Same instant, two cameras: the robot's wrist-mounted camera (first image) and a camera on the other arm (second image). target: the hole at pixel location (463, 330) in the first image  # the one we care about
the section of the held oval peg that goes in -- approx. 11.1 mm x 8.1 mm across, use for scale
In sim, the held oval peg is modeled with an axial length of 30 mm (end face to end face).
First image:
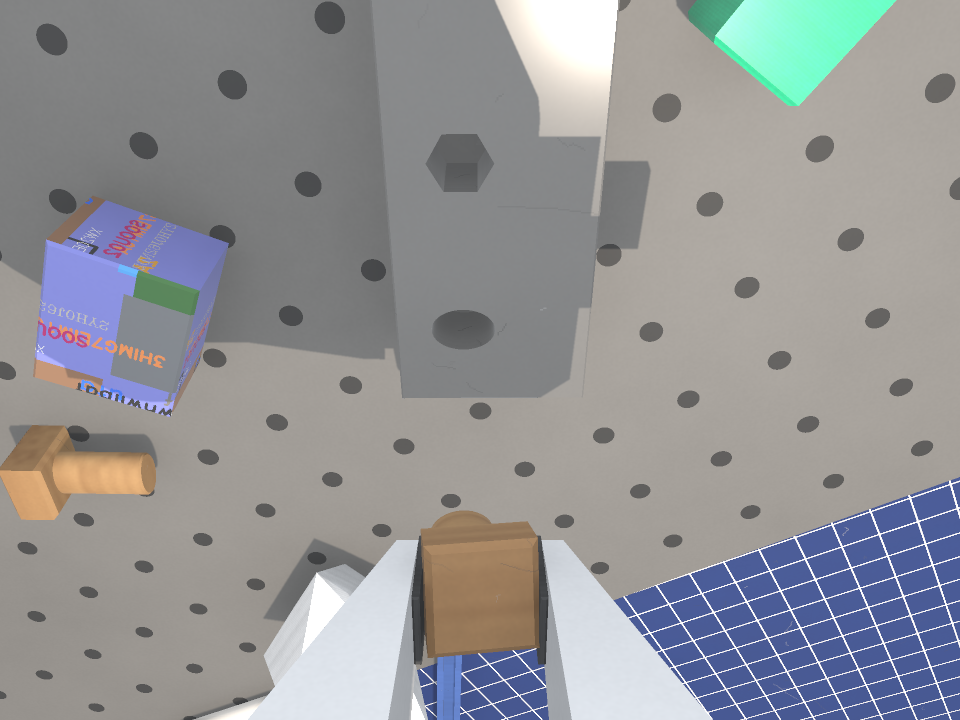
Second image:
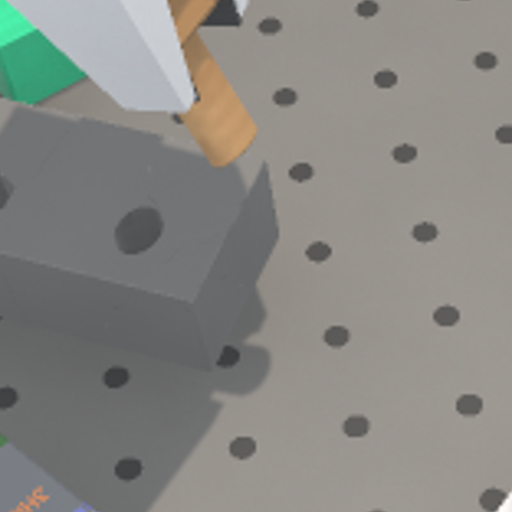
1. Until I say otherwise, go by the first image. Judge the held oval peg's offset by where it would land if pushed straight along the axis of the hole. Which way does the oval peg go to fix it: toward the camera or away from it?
Toward the camera, 24.1 mm.
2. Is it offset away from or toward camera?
Away
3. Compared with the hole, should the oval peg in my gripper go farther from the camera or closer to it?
It should go closer to the camera.
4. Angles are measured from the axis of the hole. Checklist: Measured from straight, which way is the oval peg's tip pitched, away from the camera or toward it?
The tip is pitched 31° away from the camera.
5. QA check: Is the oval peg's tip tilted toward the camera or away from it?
The tip is tilted 31° away from the camera.
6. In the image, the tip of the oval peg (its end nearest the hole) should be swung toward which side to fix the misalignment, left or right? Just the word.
right
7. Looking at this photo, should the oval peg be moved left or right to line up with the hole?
It should be moved left.
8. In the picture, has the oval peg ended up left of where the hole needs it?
No
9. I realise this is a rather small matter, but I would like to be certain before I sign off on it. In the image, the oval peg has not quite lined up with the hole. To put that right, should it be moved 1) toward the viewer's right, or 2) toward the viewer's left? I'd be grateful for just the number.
2
